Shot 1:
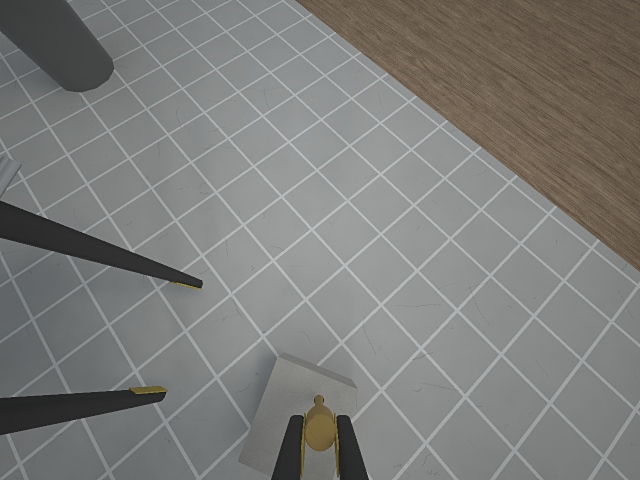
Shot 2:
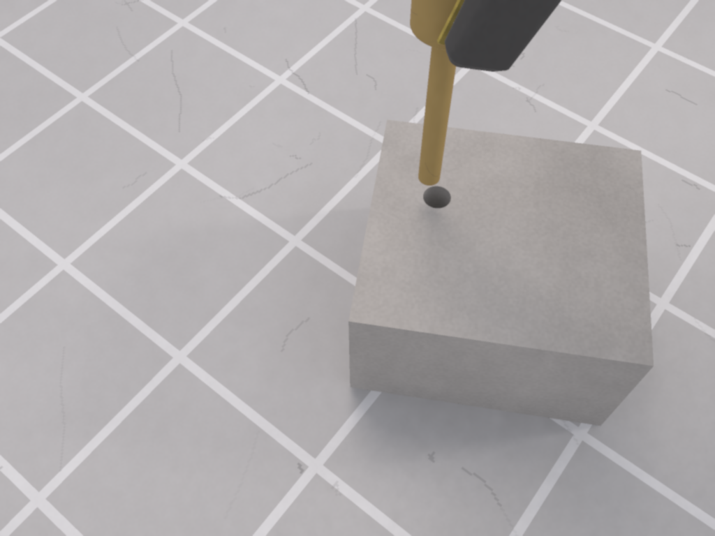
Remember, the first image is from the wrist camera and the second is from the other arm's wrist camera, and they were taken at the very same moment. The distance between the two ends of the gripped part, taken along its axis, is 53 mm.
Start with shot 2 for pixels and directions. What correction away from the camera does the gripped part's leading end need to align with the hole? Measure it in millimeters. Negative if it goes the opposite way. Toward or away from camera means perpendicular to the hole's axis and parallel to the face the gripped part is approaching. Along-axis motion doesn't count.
0.9

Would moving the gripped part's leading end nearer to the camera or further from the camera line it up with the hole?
further

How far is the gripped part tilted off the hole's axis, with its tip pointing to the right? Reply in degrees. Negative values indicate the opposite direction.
0

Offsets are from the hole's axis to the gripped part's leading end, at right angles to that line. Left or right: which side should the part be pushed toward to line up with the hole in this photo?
right

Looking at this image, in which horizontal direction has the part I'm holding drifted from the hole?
To the left.

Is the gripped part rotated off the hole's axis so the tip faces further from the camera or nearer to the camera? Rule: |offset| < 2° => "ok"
ok
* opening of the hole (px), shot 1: (319, 400)
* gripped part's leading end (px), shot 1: (319, 399)
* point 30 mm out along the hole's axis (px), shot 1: (319, 416)
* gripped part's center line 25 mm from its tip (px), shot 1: (319, 411)
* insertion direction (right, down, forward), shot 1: [-0.01, 0.32, 0.95]
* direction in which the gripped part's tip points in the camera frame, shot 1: [-0.01, 0.33, 0.95]
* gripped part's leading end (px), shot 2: (428, 177)
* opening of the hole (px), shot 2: (437, 197)
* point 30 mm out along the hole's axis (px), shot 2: (453, 94)
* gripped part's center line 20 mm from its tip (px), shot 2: (437, 107)
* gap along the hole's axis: 7.1 mm
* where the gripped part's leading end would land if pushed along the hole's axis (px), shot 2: (426, 198)
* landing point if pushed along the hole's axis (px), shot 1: (319, 396)

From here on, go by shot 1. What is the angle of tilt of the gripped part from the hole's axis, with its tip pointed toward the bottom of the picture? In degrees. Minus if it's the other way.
0

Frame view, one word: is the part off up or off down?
up
